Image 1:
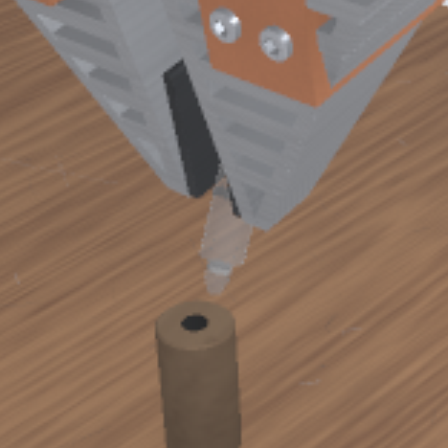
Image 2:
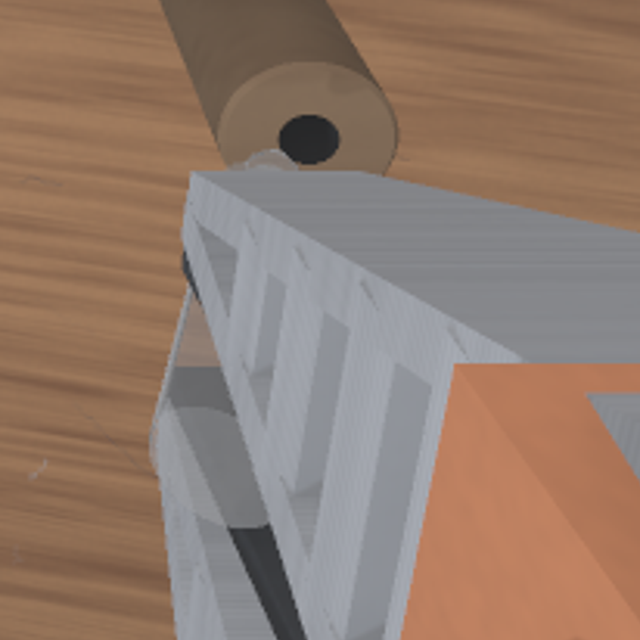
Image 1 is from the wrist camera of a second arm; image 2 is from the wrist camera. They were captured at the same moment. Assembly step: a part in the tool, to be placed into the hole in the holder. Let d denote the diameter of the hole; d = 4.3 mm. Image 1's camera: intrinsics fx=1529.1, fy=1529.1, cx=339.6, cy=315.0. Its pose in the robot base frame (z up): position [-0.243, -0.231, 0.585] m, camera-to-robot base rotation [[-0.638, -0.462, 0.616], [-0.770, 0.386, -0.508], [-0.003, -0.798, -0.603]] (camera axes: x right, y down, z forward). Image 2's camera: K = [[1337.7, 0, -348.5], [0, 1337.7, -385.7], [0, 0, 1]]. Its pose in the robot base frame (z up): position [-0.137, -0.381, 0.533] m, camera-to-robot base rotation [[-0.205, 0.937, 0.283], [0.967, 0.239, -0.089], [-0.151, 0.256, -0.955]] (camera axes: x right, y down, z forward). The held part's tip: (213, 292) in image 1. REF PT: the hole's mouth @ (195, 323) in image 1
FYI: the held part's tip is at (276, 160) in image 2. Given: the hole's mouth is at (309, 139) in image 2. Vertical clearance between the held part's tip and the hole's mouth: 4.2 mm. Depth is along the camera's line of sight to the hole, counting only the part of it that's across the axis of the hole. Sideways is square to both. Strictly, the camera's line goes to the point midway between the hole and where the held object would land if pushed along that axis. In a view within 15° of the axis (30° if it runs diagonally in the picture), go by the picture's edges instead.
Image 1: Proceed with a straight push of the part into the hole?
No. Tilt the part's tail end 15.9 degrees left and 14.4 degrees closer to the camera, pivoting on its tip. Move the part 3.2 mm left and 1.8 mm closer to the camera. Then slide it straight in.
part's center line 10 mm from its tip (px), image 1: (227, 232)
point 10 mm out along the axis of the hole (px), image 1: (191, 270)
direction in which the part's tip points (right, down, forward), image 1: [-0.24, 0.91, 0.35]
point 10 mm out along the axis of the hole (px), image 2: (356, 234)
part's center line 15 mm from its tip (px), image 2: (251, 293)
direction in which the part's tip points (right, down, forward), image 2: [0.50, -0.20, 0.84]
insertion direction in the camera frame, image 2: [0.15, -0.26, 0.95]
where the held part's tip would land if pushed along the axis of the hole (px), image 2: (260, 123)
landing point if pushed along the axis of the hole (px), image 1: (215, 314)
